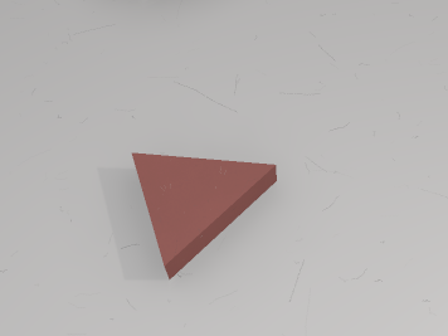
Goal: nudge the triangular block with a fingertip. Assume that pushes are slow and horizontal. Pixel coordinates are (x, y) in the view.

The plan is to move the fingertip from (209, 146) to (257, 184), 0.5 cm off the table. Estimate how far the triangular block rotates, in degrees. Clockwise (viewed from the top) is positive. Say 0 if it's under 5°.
22
